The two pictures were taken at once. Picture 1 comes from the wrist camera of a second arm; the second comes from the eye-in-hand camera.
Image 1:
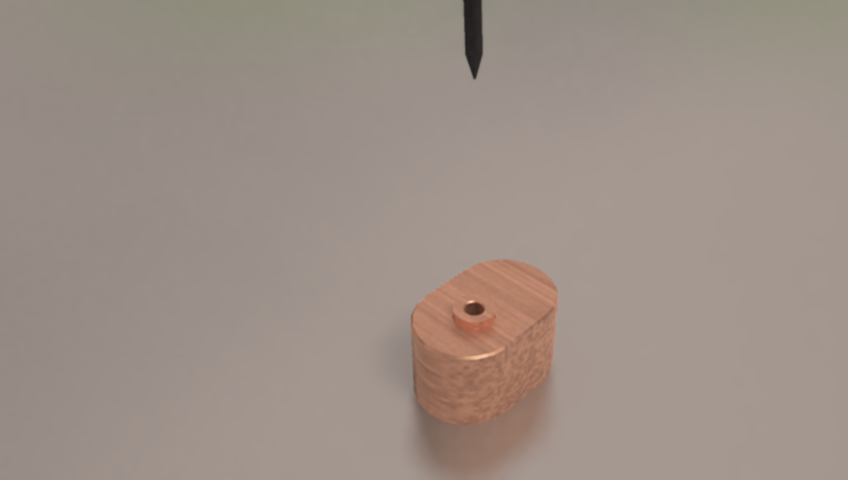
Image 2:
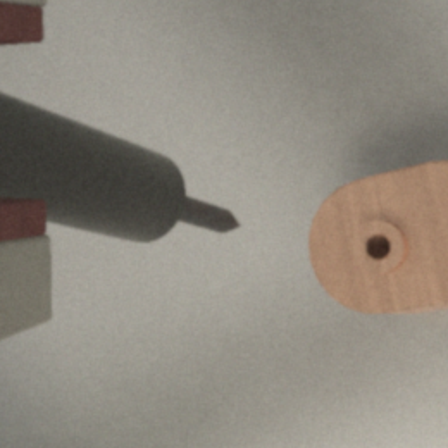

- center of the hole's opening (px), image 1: (474, 308)
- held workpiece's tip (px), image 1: (474, 78)
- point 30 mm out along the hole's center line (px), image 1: (475, 161)
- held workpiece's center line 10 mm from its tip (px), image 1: (472, 11)
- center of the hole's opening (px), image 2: (377, 246)
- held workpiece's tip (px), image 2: (238, 225)
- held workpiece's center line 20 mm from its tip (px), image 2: (142, 196)
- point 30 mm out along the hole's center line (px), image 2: (294, 233)
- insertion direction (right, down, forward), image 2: [0.55, 0.14, 0.83]
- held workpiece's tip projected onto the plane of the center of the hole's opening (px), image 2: (374, 246)
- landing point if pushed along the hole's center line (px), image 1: (472, 308)

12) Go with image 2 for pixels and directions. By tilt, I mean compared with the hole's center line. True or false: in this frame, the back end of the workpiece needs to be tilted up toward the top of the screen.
False

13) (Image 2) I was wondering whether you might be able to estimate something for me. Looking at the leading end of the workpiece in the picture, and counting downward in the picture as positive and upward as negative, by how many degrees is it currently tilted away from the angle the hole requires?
+3.7°

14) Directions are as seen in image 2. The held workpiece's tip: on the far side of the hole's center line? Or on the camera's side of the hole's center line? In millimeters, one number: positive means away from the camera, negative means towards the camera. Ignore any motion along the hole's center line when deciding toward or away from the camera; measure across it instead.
0.4

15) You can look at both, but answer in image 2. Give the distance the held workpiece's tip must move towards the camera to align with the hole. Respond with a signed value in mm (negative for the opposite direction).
0.4
